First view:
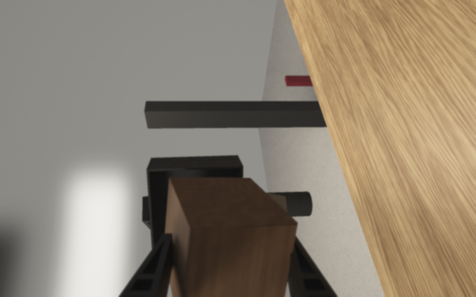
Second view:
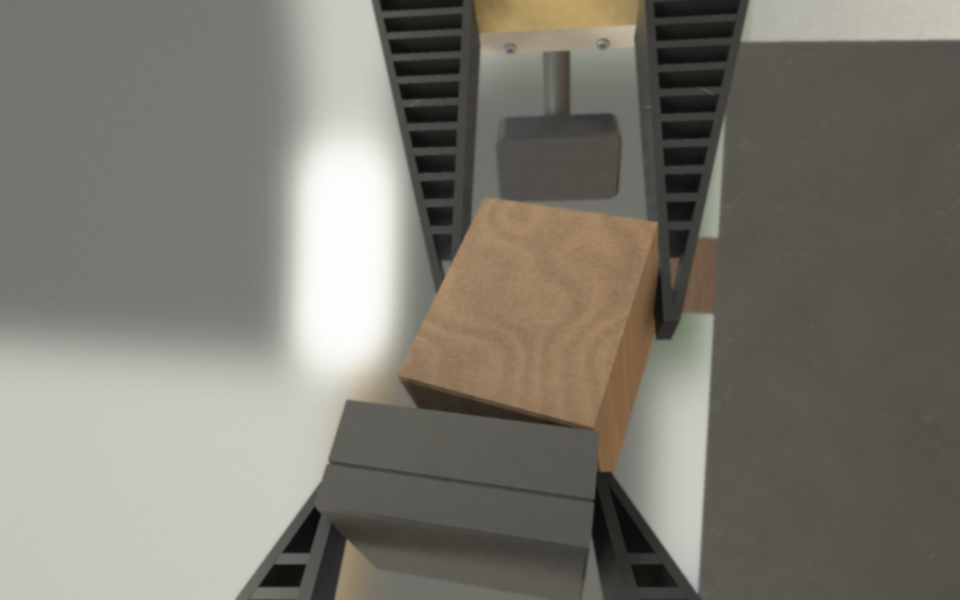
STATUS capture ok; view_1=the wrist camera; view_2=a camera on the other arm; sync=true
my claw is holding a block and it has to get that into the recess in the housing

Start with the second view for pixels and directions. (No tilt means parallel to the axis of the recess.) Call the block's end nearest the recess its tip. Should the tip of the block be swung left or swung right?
It should be swung right.

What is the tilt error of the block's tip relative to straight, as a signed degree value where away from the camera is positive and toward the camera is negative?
+2.5°

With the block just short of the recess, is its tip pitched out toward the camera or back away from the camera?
Back away from the camera

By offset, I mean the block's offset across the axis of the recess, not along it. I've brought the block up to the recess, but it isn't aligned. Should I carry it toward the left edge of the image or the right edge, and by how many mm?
The left edge, 5.6 mm

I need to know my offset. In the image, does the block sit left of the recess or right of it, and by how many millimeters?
Right of it, 5.6 mm

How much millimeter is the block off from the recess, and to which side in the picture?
5.6 mm to the right

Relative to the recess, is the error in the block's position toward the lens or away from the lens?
Toward the lens

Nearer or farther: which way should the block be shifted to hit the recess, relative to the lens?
Farther
